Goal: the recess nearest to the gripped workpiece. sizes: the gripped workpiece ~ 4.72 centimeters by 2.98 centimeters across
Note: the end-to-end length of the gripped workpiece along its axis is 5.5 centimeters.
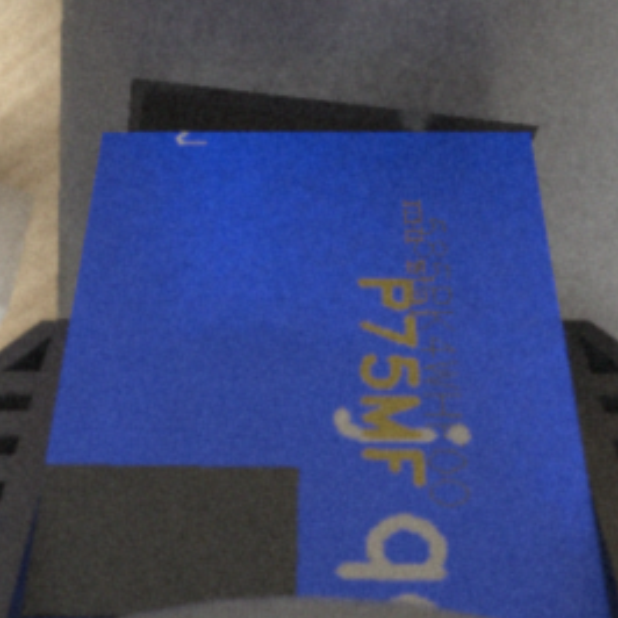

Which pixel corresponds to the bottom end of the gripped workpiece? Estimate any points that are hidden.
[314, 219]

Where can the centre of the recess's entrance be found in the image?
[316, 195]

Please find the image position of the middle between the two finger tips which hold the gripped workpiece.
[313, 378]

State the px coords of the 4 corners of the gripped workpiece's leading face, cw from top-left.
[102, 131], [530, 131], [499, 295], [133, 293]

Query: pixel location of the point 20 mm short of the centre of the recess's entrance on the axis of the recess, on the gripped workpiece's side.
[317, 318]

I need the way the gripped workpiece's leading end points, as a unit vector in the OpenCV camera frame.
[0.03, -0.74, 0.67]

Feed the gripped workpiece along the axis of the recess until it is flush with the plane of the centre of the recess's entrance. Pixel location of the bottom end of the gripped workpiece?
[314, 184]

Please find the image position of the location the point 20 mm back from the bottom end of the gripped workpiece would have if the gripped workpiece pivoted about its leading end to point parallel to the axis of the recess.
[315, 350]

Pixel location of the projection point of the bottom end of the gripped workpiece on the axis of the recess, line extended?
[316, 229]

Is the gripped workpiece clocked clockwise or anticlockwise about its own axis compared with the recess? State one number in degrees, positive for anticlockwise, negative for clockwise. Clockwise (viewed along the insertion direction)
9

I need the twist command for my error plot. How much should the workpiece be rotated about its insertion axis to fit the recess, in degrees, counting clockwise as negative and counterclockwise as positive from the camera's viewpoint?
-9°

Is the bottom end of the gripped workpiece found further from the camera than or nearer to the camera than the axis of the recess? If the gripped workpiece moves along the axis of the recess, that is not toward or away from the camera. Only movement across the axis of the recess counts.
Nearer

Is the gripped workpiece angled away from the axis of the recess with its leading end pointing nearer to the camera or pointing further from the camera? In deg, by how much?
4 degrees nearer
